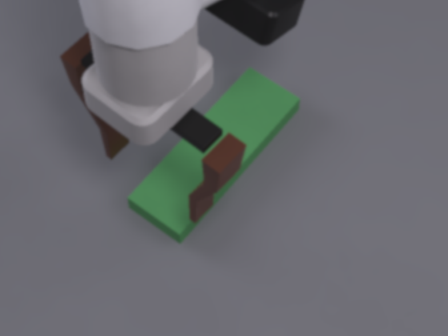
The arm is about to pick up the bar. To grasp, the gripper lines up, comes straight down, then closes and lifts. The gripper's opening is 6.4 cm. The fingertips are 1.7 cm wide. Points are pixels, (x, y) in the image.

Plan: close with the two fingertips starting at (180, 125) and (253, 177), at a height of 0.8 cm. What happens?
It's held firmly, and lifts cleanly.
